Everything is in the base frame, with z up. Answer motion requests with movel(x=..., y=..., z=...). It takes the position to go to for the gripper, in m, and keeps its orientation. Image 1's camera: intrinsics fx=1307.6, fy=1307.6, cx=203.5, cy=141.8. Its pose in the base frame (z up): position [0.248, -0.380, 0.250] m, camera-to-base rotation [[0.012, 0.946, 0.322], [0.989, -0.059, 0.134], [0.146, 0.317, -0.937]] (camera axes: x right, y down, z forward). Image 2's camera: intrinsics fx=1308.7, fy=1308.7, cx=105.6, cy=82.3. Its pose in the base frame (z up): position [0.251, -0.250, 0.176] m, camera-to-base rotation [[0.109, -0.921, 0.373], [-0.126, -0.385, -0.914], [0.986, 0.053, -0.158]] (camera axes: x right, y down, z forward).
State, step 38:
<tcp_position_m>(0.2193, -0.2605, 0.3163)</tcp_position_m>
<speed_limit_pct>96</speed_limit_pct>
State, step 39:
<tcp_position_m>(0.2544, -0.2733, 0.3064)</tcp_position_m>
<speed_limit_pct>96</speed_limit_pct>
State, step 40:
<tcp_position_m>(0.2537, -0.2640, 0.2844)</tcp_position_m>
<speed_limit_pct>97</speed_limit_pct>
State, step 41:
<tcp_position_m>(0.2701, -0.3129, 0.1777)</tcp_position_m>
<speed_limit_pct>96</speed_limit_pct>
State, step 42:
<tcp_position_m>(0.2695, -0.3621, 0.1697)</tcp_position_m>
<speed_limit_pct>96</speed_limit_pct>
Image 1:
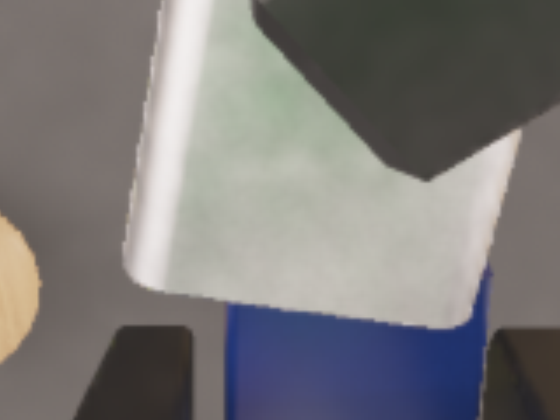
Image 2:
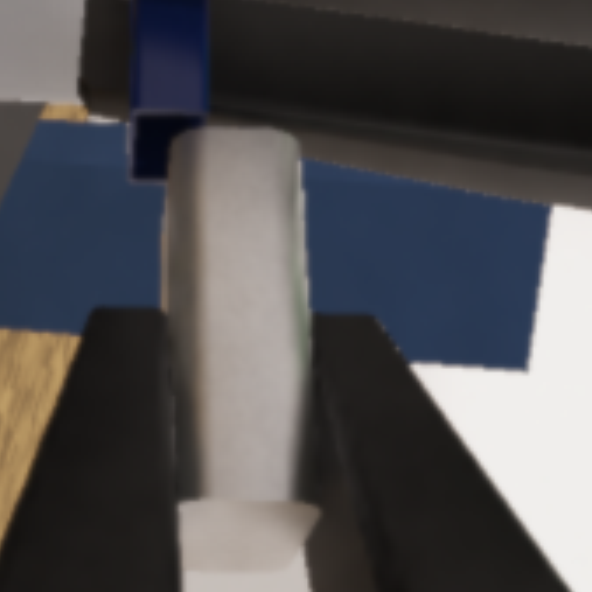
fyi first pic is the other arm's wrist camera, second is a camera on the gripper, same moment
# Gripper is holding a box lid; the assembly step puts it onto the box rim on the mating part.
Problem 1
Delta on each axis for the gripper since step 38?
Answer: (0.0502, -0.1016, -0.1466)
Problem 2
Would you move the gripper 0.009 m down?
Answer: movel(x=0.2695, y=-0.3621, z=0.1607)
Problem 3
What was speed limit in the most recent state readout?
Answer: 96%
